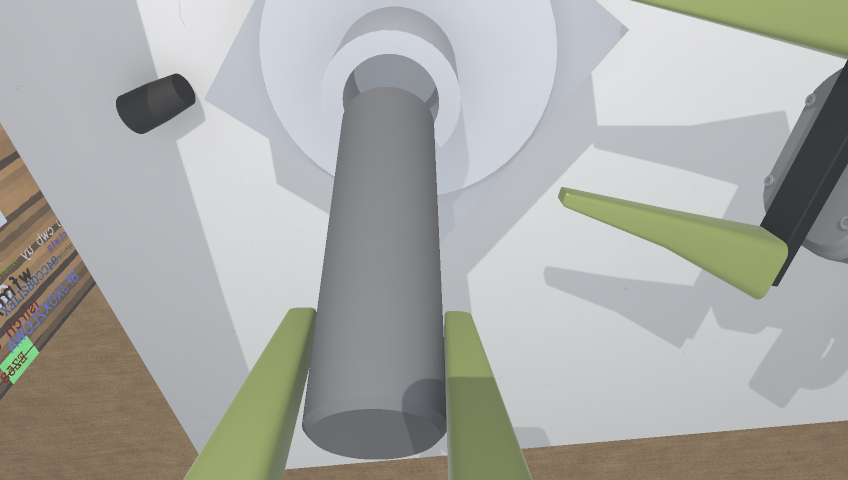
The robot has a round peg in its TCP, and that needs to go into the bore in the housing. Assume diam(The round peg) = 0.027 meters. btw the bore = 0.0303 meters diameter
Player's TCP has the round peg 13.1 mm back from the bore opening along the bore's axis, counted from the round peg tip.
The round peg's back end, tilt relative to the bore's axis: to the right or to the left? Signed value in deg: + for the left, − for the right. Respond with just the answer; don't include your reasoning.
-4
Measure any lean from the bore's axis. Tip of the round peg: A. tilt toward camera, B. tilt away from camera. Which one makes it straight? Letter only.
B
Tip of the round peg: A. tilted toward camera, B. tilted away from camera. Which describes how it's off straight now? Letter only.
A
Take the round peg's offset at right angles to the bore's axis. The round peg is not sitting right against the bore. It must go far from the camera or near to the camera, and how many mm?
Near to the camera, by 2 mm.
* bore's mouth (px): [390, 102]
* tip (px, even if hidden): [388, 123]
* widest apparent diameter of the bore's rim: 97 px
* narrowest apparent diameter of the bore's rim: 92 px
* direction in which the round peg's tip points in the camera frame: [-0.02, -0.75, 0.66]
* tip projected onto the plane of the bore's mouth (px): [390, 107]
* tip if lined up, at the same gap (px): [388, 118]
